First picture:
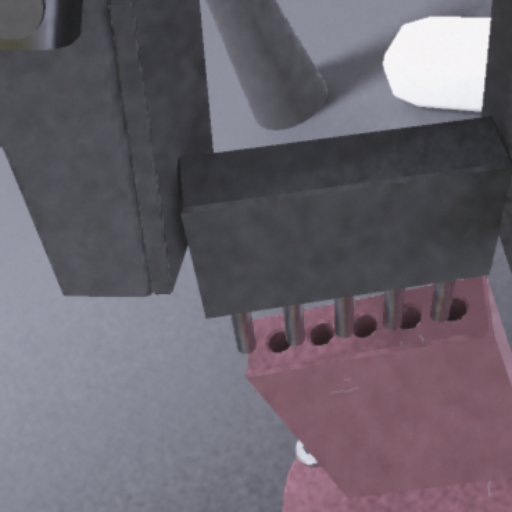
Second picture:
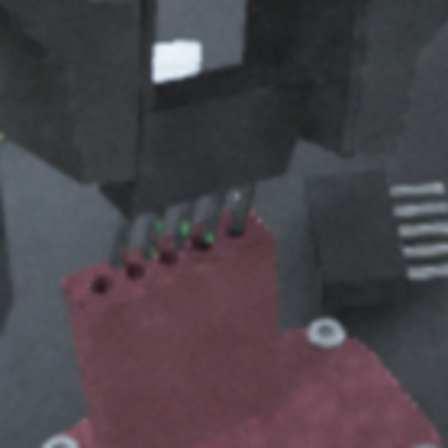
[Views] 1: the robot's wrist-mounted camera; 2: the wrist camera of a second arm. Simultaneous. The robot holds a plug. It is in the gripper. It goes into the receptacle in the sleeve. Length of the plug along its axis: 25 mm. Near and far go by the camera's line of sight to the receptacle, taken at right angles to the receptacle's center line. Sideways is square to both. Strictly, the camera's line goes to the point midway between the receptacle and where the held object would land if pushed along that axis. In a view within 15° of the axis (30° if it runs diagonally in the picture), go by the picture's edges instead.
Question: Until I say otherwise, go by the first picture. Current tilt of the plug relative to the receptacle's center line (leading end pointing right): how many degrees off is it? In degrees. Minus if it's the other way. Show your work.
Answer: Leading end at [344, 330]
20 mm back along its center line: [344, 198]
If it were straight, that would be at [268, 205]
The difference has a component of 68.2 px right
At about 11.82 px/mm, that's 68.2 / 11.82 = 5.8 mm
Its top leans asin(5.8 / 20) = 17° that way, so its leading end points left
=> -17

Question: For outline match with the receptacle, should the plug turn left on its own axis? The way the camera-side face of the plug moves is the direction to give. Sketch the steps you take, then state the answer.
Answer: Across its leading end, its midline runs from [237, 347] to [447, 313]
Matched to the receptacle, that would run from [237, 329] to [451, 330]
So it's rolled about 11° right
=> yes

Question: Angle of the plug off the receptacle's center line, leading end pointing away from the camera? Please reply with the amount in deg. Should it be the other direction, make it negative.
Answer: 9

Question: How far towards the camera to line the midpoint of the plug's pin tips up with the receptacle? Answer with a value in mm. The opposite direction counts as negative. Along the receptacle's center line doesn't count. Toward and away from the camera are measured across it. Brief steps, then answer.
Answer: The first picture: leading end at [344, 330], receptacle at [363, 324]
The second picture: leading end at [177, 246], receptacle at [168, 255]
Let g be the gap along the axis, d the offset away from the first picture's camera, and s the offset to the right in the first picture
s ≈ -2.1 mm
In the first picture it looks 0.5 mm out along the axis: 0.61 g + 0.79 d + 0.01 s = 0.5
In the second picture it looks 1.3 mm across the axis (right is positive): -0.73 d + 0.68 s = 1.3
Solving: g = 5.7 mm, d = -3.7 mm
=> -3.7

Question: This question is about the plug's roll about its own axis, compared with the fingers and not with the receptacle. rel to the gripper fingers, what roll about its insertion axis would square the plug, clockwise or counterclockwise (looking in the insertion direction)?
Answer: clockwise

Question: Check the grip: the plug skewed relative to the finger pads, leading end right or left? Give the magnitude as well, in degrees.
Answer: 0°

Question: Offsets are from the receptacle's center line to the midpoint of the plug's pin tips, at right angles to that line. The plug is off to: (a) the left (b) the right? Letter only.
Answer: a

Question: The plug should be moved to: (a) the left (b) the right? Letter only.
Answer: b
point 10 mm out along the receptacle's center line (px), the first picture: [334, 272]
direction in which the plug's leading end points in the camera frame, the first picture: [0.00, 0.61, 0.79]
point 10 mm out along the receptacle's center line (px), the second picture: [162, 200]
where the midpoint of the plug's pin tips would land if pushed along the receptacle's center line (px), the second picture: [181, 276]
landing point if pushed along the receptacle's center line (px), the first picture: [360, 358]
